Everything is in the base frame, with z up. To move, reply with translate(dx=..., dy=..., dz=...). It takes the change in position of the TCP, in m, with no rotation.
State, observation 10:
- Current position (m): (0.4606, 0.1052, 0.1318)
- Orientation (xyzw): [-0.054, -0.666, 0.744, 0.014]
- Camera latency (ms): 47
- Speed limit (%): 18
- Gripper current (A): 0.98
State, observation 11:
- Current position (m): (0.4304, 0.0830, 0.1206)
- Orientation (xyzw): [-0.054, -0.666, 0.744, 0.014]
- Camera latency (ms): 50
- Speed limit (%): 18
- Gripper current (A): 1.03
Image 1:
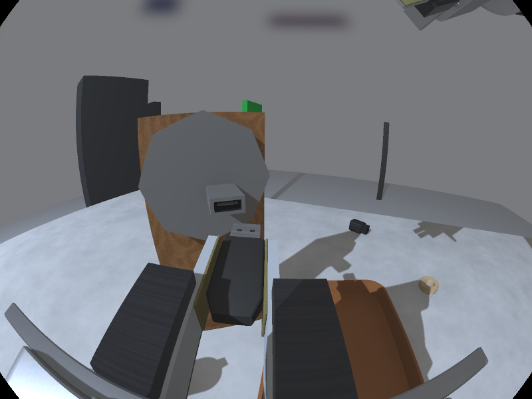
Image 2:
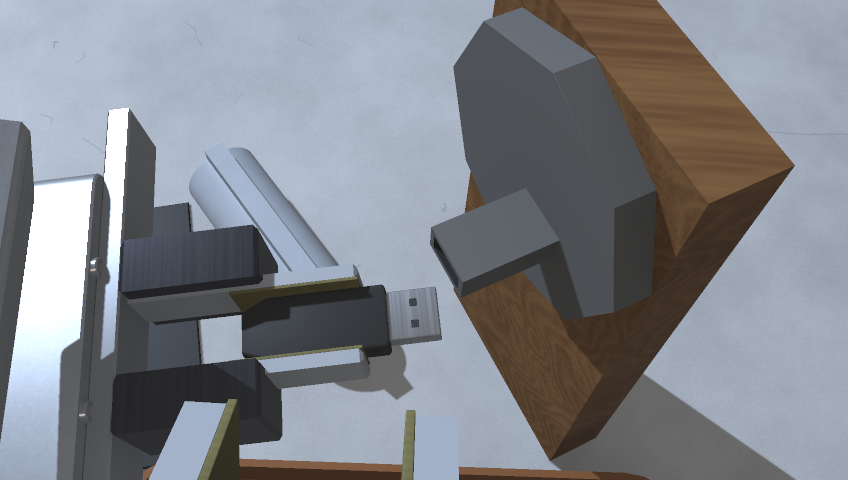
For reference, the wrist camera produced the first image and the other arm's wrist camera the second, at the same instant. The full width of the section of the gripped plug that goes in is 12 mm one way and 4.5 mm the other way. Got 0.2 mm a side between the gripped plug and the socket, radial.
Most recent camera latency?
50 ms
